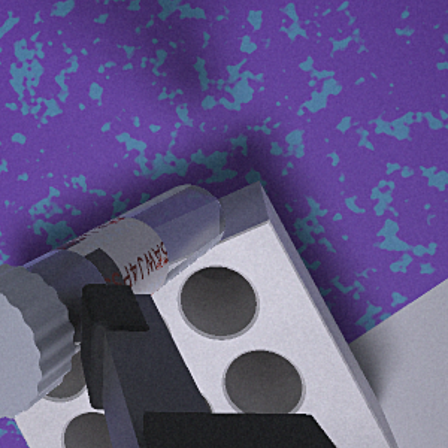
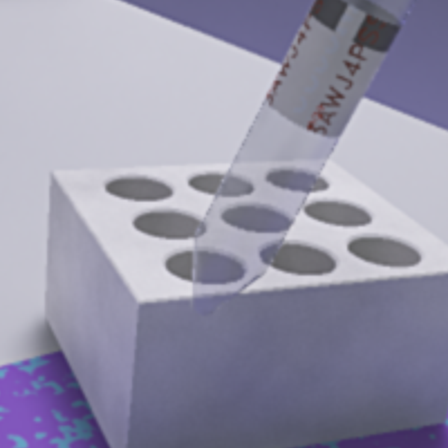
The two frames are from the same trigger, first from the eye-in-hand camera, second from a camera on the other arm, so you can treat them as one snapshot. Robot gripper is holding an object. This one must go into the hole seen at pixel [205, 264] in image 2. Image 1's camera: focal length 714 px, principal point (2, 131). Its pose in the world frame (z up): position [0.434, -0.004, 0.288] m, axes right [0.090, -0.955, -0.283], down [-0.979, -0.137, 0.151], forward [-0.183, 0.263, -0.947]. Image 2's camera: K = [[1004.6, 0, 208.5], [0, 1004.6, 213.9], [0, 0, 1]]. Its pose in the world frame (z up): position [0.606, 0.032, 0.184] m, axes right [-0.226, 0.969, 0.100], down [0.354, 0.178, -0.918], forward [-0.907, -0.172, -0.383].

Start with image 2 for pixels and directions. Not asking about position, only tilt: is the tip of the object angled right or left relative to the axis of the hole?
left

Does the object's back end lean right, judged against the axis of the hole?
yes

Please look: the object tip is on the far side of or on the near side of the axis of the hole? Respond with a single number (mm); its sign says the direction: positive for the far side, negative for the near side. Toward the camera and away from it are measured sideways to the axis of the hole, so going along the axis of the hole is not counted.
-33

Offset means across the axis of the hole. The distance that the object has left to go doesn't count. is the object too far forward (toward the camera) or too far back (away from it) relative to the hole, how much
too far forward, 33 mm

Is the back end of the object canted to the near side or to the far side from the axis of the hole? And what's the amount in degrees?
near side, 1°

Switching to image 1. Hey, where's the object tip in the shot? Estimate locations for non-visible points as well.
(212, 204)

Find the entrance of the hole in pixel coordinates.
(217, 302)

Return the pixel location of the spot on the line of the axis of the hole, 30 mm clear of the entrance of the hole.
(218, 342)

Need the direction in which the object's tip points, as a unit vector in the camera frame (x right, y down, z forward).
[0.58, -0.14, 0.80]

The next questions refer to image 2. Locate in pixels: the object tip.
(200, 309)

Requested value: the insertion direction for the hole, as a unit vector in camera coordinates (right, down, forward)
[-0.10, 0.92, 0.38]

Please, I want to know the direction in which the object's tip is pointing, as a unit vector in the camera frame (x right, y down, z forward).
[-0.42, 0.82, 0.38]

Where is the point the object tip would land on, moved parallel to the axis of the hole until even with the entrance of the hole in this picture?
(199, 318)

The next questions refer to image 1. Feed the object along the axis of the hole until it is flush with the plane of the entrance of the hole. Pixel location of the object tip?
(212, 202)

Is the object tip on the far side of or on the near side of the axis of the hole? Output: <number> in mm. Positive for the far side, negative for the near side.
-33
